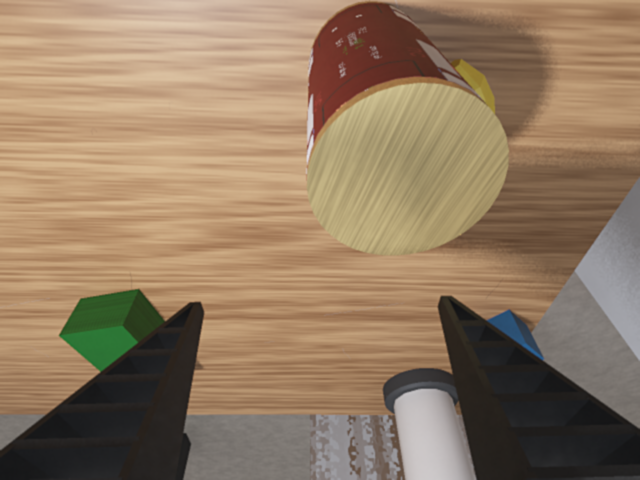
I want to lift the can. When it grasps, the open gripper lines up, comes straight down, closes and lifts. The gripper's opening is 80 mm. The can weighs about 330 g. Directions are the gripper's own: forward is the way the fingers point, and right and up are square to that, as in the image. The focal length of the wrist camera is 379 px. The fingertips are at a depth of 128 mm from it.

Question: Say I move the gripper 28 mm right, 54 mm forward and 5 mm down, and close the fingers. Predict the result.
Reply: A finger catches its edge, and pushes it aside.

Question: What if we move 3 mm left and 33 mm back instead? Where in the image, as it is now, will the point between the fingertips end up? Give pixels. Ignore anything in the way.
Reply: (313, 399)

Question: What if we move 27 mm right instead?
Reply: (399, 302)

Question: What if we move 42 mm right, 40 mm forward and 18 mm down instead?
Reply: (412, 256)

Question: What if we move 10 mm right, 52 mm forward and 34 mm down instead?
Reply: (339, 265)

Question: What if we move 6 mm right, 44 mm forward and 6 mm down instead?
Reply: (333, 234)

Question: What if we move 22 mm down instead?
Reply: (323, 341)

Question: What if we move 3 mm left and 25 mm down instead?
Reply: (314, 345)
